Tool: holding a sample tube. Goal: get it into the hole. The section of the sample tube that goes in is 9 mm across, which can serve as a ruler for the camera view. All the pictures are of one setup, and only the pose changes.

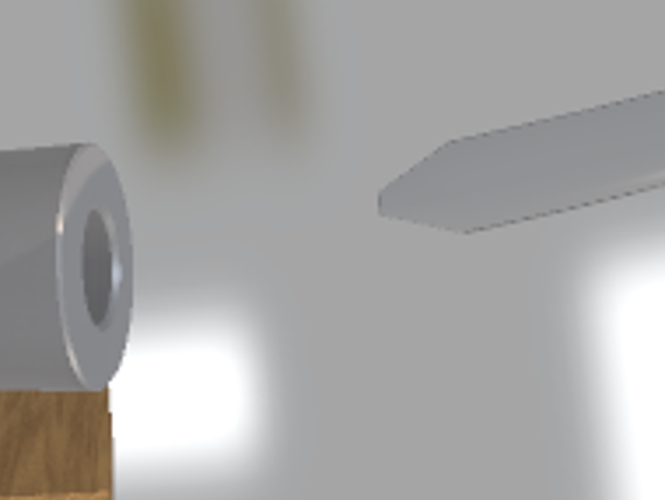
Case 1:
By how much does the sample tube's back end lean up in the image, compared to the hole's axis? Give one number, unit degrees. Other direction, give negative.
7
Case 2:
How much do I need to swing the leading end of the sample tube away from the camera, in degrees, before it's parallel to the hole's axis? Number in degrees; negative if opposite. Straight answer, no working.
2
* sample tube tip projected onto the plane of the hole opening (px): (93, 225)

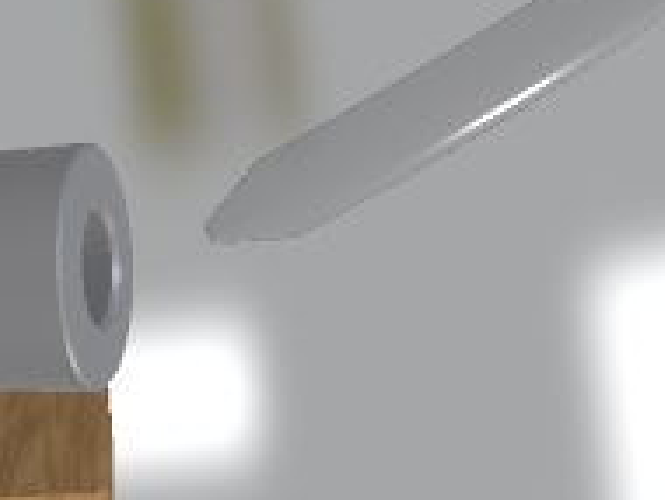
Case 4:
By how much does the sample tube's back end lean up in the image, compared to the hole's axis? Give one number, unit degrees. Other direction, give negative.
23
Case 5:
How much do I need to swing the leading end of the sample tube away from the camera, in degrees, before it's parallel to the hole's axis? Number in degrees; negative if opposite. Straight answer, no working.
2
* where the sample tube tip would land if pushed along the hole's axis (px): (102, 240)

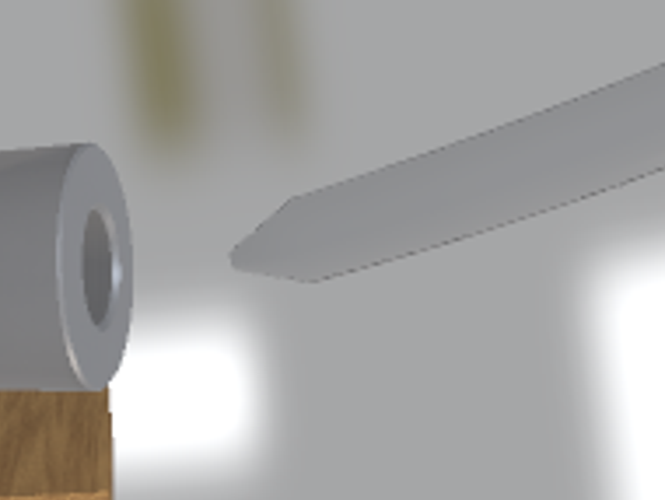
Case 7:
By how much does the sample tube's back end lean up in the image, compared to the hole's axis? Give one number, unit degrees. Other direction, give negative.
11
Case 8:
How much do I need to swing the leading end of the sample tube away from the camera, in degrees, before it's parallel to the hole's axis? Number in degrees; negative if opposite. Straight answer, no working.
-14
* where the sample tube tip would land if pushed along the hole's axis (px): (110, 266)

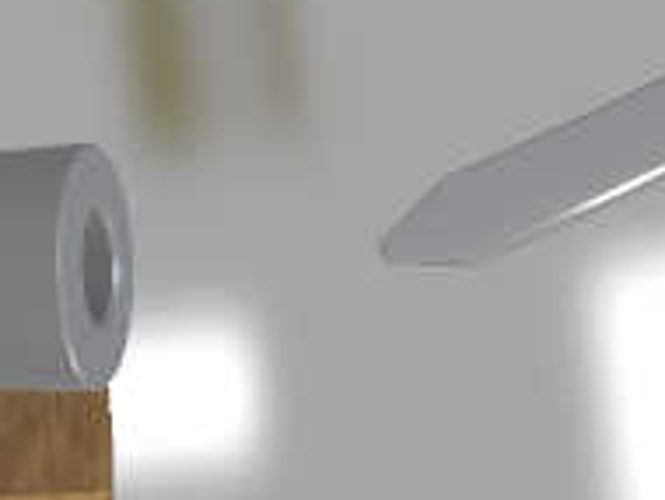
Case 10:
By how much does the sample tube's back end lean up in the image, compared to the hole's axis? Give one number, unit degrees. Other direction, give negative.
16
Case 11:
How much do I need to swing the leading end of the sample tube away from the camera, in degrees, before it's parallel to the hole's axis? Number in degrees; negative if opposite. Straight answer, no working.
4
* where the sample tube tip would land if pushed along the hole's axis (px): (89, 269)

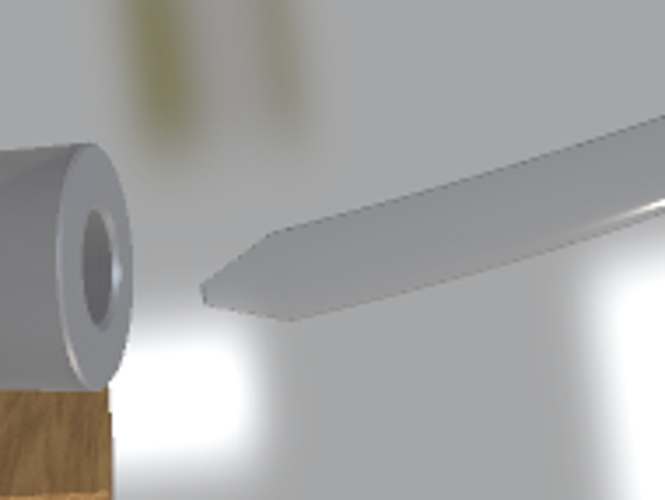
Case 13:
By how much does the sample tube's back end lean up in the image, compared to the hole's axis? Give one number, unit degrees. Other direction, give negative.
10
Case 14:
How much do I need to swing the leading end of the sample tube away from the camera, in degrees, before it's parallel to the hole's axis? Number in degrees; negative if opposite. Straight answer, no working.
0
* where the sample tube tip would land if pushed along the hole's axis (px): (95, 298)

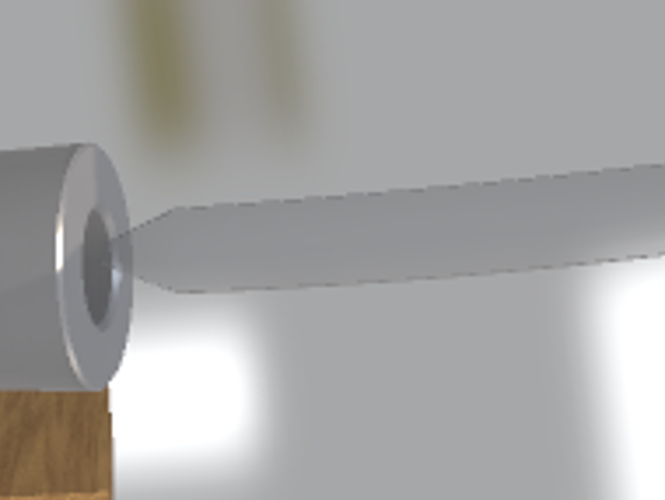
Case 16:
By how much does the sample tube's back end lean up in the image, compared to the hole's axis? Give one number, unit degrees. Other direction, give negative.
0
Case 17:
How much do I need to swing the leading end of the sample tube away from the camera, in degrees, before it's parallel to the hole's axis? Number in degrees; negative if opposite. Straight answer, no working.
0
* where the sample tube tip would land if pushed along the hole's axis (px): (102, 254)

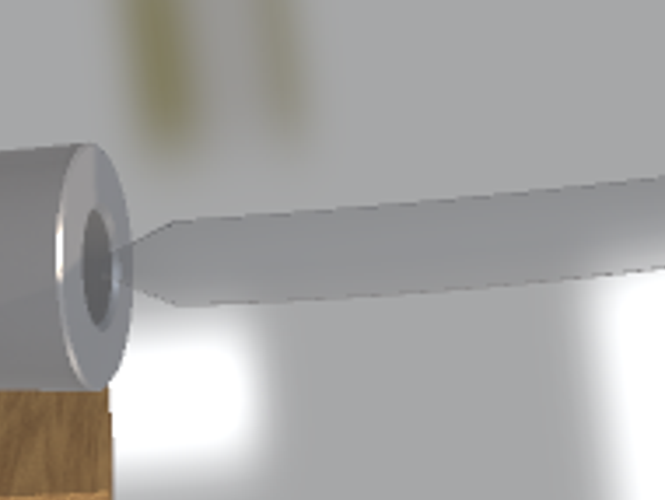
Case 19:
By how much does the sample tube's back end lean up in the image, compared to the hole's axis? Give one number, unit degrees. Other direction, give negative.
0
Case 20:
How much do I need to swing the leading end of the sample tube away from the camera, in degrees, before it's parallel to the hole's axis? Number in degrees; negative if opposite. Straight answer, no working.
0
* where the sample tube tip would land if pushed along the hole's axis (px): (102, 266)

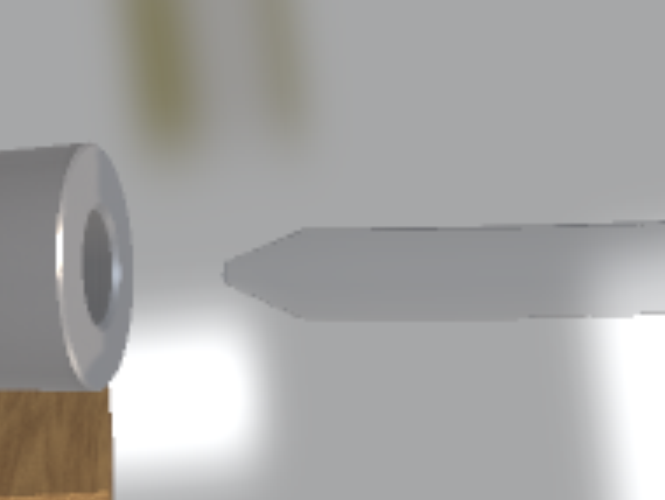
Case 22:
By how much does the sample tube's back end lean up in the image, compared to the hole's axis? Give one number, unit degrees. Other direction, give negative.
-4
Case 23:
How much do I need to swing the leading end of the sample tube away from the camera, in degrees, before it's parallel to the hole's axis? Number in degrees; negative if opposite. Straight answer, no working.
0
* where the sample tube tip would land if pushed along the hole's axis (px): (100, 278)
